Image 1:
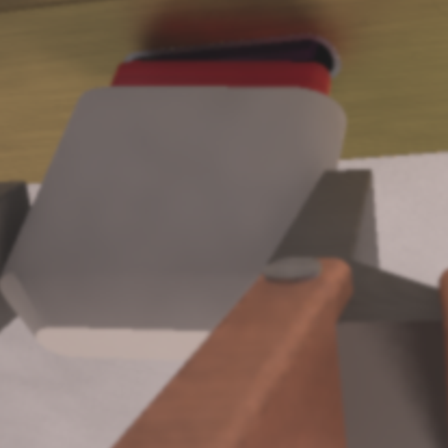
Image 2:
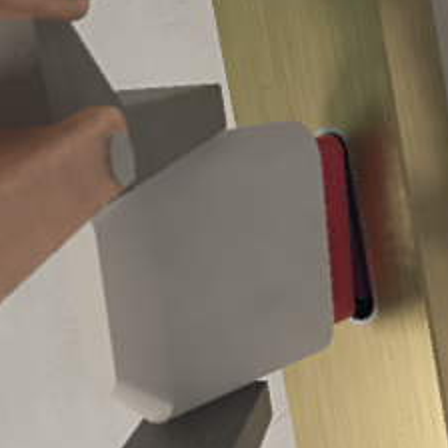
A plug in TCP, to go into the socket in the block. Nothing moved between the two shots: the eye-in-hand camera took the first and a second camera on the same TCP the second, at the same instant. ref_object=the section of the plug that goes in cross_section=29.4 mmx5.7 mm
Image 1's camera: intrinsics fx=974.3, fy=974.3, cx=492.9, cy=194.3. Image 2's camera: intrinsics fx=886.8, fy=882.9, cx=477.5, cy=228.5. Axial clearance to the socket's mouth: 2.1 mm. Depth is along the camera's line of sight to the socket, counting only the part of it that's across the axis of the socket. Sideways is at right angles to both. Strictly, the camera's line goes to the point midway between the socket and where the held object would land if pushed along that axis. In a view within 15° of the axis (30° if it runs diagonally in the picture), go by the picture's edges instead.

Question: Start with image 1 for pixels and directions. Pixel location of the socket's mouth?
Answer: (230, 66)
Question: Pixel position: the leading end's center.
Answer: (224, 75)
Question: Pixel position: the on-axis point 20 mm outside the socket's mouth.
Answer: (183, 170)
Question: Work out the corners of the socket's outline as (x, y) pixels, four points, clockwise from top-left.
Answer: (122, 58), (324, 36), (339, 74), (143, 93)
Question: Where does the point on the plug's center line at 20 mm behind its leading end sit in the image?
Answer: (188, 190)
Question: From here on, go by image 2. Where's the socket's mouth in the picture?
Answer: (344, 227)
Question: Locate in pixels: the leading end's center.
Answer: (336, 228)
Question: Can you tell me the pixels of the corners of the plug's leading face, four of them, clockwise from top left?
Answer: (315, 134), (343, 135), (356, 320), (330, 315)
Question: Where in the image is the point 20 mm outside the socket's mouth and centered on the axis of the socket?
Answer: (252, 251)
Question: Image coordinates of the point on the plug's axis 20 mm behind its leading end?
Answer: (234, 259)
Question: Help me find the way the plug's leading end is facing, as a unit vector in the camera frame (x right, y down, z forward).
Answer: [0.57, -0.21, 0.79]
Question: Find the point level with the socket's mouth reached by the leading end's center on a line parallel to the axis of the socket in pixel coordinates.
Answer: (345, 226)
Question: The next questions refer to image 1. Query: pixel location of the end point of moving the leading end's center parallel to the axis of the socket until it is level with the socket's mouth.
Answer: (229, 65)
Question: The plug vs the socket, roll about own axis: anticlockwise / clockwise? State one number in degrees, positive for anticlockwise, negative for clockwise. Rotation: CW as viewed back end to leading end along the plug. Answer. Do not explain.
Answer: -10
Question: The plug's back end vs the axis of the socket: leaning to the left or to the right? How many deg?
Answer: 5 degrees right
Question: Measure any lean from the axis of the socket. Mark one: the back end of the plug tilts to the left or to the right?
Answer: right
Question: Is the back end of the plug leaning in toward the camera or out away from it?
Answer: away
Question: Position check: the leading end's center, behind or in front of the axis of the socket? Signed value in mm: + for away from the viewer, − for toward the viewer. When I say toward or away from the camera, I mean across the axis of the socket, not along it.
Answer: 0.0
